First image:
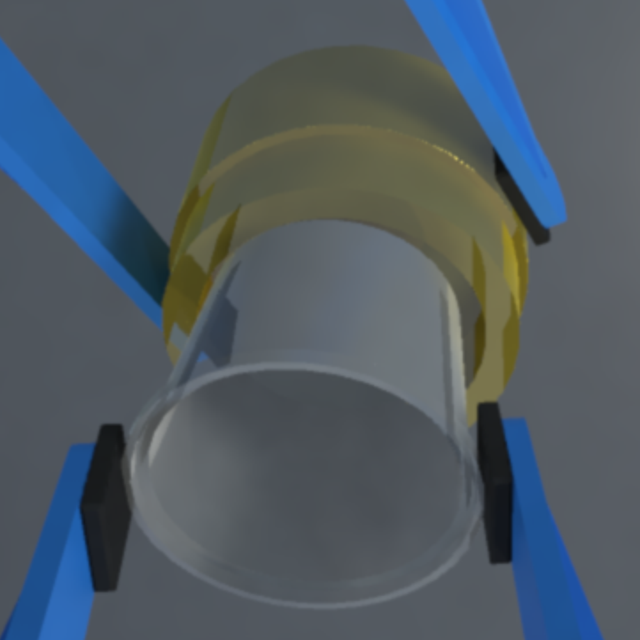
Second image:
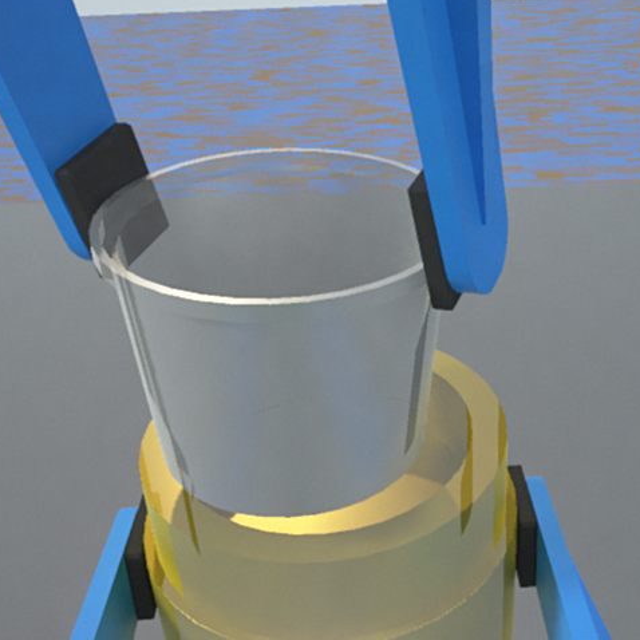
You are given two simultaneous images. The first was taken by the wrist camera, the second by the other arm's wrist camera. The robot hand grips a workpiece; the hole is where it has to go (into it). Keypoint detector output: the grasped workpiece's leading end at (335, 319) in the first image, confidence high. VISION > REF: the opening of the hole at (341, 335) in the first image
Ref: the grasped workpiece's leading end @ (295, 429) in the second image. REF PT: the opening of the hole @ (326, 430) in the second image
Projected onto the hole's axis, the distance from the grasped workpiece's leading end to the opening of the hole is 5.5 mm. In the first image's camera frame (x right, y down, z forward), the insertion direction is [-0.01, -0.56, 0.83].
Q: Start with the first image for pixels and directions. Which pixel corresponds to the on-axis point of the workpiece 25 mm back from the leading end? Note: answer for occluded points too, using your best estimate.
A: (309, 464)
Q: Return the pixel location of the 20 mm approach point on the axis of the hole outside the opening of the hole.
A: (327, 441)
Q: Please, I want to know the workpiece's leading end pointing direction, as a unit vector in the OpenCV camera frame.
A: [0.02, -0.59, 0.81]
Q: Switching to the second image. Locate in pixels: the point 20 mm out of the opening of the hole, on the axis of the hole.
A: (313, 301)
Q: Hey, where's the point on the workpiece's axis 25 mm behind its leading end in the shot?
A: (283, 251)
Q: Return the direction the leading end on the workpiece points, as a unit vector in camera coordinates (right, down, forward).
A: [-0.02, 0.87, 0.50]
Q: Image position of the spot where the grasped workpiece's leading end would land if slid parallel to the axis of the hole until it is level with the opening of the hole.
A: (299, 463)
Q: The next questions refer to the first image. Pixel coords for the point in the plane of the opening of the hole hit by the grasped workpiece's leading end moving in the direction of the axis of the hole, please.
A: (339, 293)
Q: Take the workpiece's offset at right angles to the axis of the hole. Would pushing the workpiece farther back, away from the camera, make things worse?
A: No
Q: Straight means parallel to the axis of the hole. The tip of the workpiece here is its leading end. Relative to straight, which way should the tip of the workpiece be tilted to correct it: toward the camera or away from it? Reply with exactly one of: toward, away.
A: away
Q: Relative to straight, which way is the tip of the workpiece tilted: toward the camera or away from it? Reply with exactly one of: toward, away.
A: toward
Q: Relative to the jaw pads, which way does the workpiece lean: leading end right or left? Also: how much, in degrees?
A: right, 7.4 degrees
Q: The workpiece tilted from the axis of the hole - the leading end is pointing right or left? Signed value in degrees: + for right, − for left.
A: 1.4
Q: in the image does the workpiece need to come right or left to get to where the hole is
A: right
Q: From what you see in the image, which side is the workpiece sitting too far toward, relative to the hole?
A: The left
